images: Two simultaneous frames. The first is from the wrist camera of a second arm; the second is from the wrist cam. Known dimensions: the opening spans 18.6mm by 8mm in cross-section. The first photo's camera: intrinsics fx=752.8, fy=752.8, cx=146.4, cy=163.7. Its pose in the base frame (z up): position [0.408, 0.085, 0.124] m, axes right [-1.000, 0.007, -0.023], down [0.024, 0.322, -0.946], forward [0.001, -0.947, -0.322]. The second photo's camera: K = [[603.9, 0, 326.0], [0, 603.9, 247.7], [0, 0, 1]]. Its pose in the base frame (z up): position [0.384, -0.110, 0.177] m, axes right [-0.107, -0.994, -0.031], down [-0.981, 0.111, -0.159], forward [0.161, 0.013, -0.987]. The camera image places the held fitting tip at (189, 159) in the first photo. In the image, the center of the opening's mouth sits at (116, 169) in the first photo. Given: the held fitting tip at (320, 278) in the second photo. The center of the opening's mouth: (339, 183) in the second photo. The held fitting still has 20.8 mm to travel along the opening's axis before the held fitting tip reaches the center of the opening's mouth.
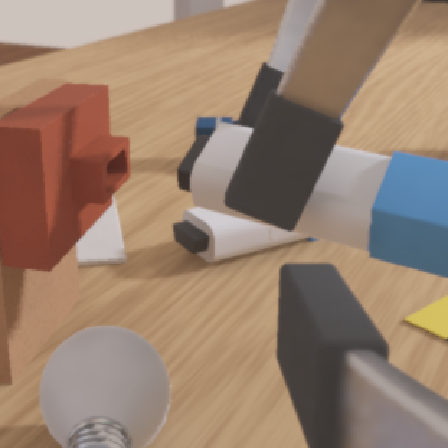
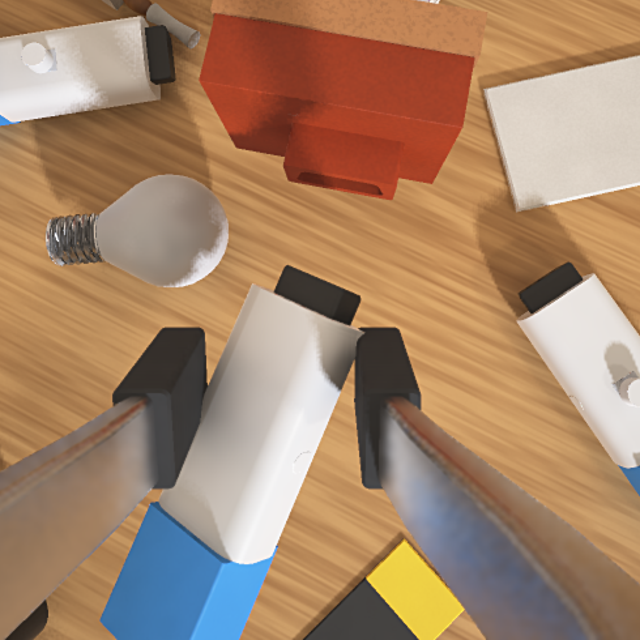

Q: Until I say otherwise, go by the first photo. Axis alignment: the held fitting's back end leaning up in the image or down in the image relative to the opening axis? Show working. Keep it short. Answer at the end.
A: Leading end at (189, 159)
50 mm back along its center line: (377, 203)
If it were straight, that would be at (384, 174)
The difference has a component of 29.4 px down in the image
At about 4.09 px/mm, that's 29.4 / 4.09 = 7.2 mm
Its back end leans asin(7.2 / 50) = 8° that way, so its leading end points up in the image
Answer: down
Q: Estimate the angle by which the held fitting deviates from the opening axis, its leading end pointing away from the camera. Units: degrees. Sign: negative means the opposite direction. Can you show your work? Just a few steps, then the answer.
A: If it were straight, the held fitting would be seen about 77° from end-on
It's seen about 67° from end-on
Its back end leans 77 - 67 = 10° closer to the camera, so its leading end points farther from the camera
Answer: 10
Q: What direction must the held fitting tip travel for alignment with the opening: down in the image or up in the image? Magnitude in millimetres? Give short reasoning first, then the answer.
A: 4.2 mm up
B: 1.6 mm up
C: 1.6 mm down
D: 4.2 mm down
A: Leading end at (189, 159), opening at (116, 169)
Gap along the axis ≈ 20.8 mm
Pushed straight in, it lands at (116, 154)
Its miss has a component of 15.1 px up in the image
Scale that way ≈ 3.61 px/mm
Offset = 15.1 / 3.61 = 4.2 mm
Answer: D
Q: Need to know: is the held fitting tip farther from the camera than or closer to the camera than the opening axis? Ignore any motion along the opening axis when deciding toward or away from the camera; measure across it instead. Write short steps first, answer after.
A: The first photo: leading end at (189, 159), opening at (116, 169)
The second photo: leading end at (320, 278), opening at (339, 183)
Let g be the gap along the axis, d the offset away from the first photo's camera, and s the offset downward in the first photo
s ≈ -4.2 mm
In the first photo it looks 19.3 mm out along the axis: 0.95 g + 0.32 d = 19.3
In the second photo it looks 0.1 mm across the axis (right is positive): 0.96 d - 0.28 s = 0.1
Solving: g = 20.7 mm, d = -1.1 mm
Answer: closer
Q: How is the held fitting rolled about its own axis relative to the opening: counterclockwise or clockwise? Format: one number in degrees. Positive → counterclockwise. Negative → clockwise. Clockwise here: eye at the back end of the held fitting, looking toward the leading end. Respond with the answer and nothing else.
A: 27
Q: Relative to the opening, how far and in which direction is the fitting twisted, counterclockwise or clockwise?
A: It's twisted 27° counterclockwise.
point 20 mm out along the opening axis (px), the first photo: (186, 174)
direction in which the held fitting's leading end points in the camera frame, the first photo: [-0.87, -0.21, 0.44]
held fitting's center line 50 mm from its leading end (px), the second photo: (217, 519)
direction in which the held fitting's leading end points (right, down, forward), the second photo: [0.39, -0.92, 0.06]
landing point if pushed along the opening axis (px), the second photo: (341, 177)
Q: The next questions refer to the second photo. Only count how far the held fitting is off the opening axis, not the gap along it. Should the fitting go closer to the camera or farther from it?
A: Farther
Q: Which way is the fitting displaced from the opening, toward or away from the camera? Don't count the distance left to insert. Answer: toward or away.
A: toward
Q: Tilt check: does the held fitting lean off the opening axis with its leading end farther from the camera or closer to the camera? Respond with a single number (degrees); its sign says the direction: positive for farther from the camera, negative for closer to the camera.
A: -5
